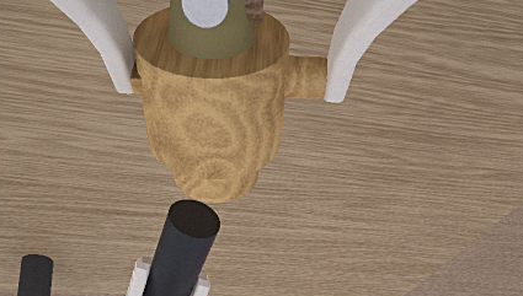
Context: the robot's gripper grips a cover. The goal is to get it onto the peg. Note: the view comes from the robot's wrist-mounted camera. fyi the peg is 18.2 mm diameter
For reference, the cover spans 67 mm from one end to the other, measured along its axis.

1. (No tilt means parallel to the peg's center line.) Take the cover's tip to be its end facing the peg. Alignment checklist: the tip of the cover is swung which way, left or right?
right
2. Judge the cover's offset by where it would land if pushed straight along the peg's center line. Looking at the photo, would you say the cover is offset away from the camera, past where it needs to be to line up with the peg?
No
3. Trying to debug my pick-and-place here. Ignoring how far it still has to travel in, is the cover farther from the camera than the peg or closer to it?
Closer
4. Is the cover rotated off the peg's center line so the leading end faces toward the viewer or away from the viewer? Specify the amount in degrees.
away, 5 deg
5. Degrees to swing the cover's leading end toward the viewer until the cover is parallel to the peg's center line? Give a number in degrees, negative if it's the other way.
5
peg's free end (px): (194,218)
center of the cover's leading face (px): (216,174)
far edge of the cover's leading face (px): (225,149)
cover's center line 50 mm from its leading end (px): (211,6)
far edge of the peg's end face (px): (201,202)
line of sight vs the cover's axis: 51 deg
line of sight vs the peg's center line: 48 deg
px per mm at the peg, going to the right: 3.0
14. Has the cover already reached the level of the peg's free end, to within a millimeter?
no
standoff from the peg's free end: 21 mm
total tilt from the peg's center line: 19 deg
